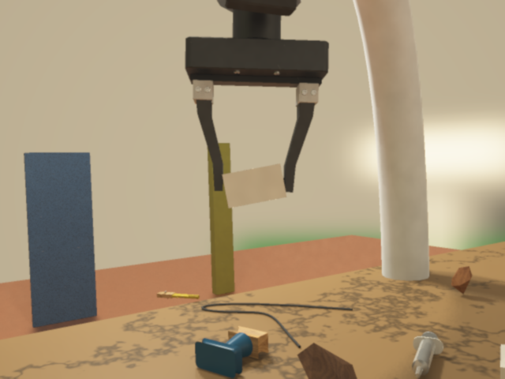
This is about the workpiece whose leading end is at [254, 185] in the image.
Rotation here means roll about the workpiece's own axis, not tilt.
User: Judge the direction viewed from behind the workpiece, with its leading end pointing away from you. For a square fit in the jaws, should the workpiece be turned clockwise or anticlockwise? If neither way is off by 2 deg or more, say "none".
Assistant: Anticlockwise
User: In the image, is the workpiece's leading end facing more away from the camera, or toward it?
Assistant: Toward
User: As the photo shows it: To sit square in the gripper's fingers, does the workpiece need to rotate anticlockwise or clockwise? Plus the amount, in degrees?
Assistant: 12 deg clockwise
